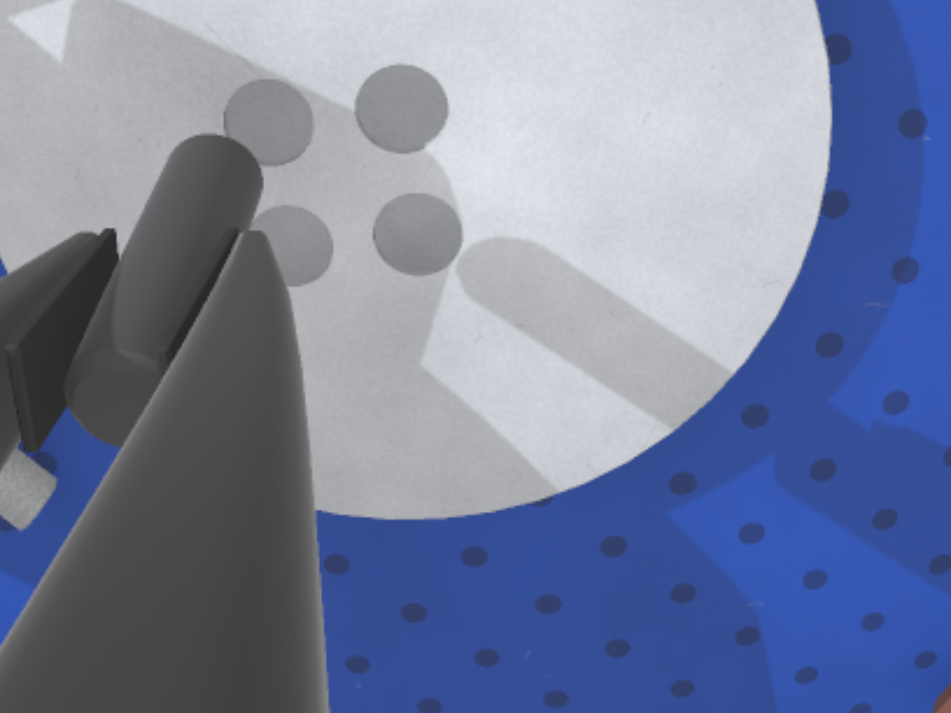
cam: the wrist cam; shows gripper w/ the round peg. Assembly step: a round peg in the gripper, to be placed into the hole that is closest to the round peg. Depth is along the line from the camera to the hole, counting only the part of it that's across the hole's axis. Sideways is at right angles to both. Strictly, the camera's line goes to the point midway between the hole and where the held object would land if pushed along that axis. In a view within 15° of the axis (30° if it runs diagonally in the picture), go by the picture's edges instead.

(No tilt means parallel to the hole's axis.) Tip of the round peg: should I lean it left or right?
Right.
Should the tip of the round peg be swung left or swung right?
It should be swung right.
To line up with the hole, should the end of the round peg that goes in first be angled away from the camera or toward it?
away
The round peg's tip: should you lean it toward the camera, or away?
away
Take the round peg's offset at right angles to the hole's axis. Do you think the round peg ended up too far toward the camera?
No
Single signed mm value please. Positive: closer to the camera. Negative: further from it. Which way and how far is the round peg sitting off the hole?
-2
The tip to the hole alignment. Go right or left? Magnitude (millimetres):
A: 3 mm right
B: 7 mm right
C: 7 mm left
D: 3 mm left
A
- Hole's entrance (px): [268, 123]
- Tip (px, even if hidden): [216, 173]
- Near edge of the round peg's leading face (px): [233, 144]
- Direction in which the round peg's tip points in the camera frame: [0.01, -0.56, 0.83]
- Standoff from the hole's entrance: 26 mm
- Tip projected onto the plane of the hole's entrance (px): [247, 123]
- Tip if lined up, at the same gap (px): [239, 173]
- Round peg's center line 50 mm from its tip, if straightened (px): [131, 314]
